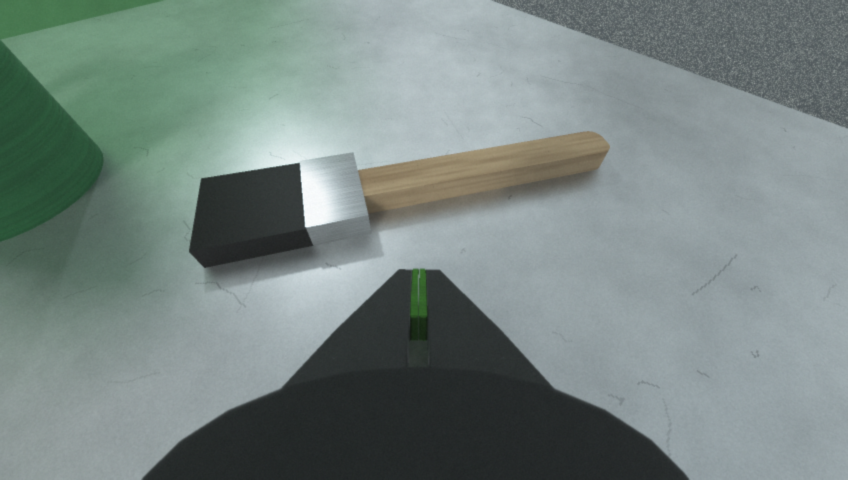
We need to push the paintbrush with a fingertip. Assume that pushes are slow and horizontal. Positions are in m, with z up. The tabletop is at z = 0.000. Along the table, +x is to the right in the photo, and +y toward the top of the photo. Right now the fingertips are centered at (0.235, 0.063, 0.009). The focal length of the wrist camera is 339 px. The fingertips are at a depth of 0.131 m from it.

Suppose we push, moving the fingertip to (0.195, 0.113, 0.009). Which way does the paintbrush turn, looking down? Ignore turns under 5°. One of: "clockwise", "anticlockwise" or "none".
clockwise

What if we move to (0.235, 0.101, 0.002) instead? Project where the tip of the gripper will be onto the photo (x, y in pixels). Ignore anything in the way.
(419, 214)

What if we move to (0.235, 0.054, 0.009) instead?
(418, 298)
